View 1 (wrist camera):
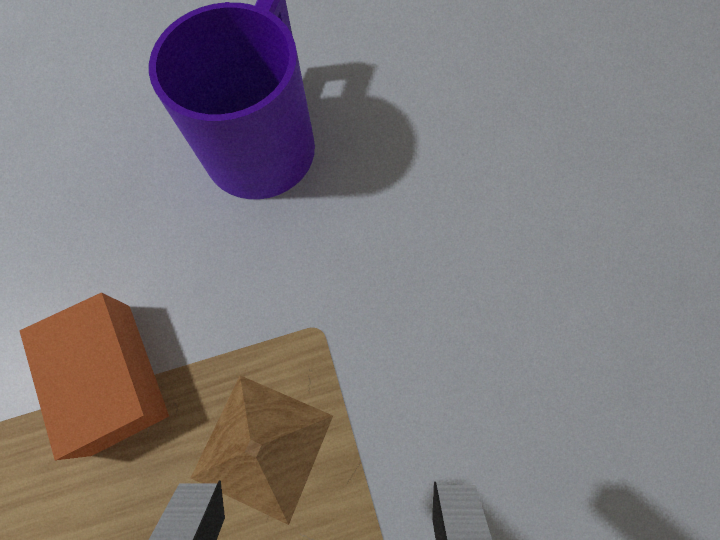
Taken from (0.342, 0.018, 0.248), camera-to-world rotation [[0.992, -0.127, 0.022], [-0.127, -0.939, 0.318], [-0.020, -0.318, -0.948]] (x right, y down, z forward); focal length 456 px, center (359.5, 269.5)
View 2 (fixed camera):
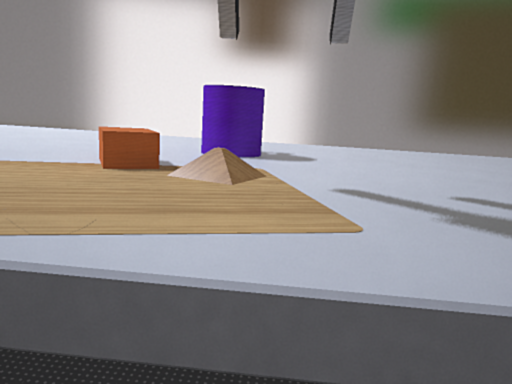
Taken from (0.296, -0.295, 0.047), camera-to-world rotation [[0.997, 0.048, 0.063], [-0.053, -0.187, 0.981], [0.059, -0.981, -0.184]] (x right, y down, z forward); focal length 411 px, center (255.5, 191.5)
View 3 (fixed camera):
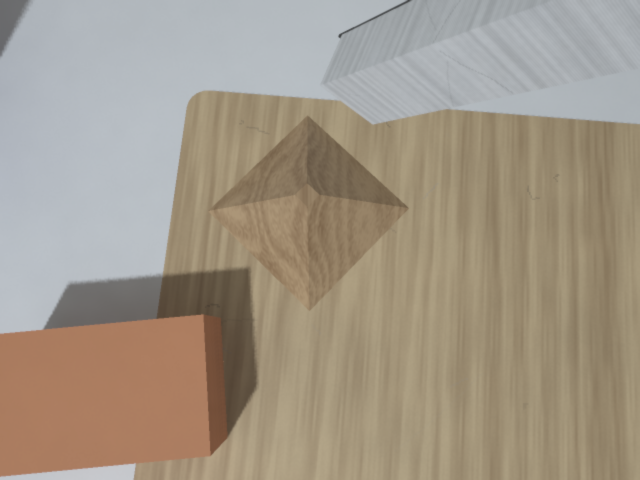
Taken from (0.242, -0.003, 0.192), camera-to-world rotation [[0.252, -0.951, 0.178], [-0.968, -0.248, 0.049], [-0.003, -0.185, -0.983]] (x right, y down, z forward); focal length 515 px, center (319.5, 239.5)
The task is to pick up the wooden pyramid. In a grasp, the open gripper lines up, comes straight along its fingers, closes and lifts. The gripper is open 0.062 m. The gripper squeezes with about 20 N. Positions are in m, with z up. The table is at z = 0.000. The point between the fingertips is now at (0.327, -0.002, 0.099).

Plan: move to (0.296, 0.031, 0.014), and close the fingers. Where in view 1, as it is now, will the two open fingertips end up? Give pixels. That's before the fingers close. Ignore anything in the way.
(210, 407) and (335, 407)

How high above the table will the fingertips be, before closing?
0.014 m

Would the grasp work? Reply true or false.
false
